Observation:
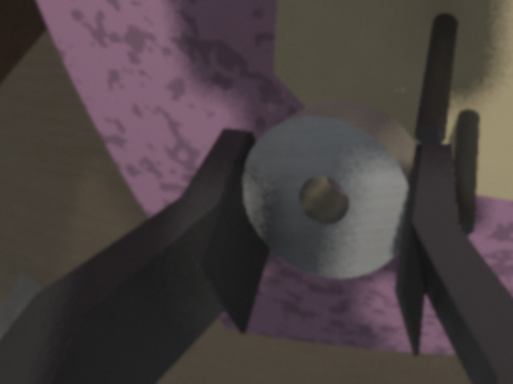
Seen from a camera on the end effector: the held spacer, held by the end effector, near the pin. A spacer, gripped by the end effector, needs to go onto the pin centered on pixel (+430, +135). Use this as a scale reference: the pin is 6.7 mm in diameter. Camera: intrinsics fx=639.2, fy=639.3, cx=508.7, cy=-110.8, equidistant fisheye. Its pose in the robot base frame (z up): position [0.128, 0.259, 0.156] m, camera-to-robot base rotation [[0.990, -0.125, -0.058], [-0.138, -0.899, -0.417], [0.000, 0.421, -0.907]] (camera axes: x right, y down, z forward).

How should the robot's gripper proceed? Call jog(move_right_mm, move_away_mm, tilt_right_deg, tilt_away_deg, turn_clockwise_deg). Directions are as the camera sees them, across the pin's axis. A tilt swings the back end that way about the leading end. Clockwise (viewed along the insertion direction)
jog(14.5, 5.5, 8, 32, 0)
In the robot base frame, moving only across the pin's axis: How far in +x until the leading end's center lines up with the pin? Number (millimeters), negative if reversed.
11
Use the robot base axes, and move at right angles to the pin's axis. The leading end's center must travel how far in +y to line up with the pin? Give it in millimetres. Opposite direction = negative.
-10
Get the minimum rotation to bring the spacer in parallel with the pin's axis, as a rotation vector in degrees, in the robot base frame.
[32, -4, 0]
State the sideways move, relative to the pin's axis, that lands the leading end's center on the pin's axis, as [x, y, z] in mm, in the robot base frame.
[11.5, -10.4, 0.0]
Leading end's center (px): [347, 173]
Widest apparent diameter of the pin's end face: 32 px
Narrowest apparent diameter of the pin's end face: 21 px
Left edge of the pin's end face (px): [414, 132]
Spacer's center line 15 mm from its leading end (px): [324, 200]
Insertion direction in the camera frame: [0.00, -0.42, 0.91]
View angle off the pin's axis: 47°
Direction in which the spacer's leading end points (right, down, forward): [0.01, 0.13, 0.99]
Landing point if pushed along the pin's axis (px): [364, 103]
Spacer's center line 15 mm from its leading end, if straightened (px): [331, 239]
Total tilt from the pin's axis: 32°
